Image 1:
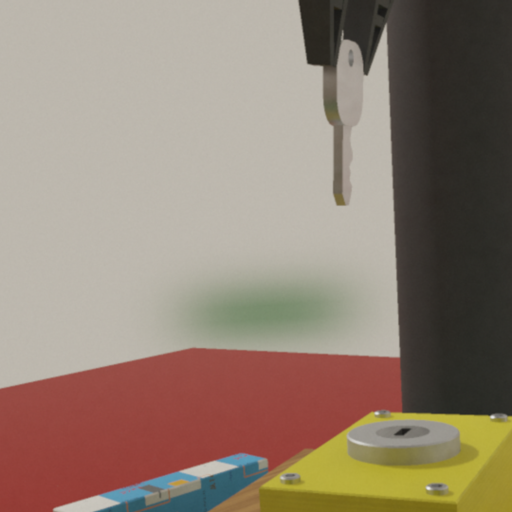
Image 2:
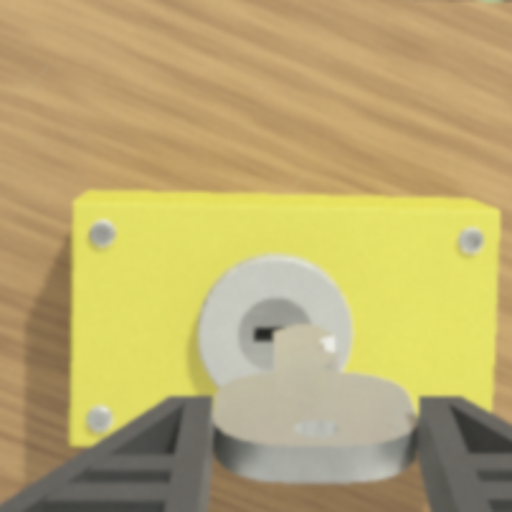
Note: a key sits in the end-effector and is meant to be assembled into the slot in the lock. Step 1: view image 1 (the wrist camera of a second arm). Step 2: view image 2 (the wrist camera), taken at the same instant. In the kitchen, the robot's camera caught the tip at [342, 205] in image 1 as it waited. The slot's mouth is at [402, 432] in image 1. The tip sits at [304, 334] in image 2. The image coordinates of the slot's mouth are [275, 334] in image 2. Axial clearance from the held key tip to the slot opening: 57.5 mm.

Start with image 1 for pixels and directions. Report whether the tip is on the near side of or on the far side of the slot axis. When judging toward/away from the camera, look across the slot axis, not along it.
Far side
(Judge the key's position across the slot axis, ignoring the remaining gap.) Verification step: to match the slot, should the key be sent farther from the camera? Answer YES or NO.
NO
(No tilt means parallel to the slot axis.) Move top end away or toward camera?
away
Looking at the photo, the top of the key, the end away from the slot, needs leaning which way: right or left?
left
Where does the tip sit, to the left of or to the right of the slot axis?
Left
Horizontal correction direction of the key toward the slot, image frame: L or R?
R
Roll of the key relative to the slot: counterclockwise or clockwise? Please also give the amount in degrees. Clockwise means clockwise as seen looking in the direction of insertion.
Counterclockwise, 1.3 deg
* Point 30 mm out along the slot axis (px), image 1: [397, 314]
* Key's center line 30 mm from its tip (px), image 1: [343, 79]
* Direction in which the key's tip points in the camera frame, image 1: [0.01, 0.97, 0.23]
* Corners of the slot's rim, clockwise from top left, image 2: [254, 327], [297, 327], [297, 342], [253, 342]
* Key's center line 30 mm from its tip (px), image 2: [314, 426]
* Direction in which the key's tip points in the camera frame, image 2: [-0.03, -0.15, 0.99]
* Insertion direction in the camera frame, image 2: [-0.07, -0.07, 0.99]
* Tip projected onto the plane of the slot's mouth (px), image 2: [278, 263]
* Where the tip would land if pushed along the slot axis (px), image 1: [354, 429]
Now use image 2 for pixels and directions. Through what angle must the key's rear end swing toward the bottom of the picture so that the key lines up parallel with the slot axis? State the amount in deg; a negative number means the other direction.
-4.7
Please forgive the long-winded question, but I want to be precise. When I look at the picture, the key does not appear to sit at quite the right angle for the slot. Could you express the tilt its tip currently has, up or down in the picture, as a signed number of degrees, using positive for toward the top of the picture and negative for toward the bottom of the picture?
+4.7°
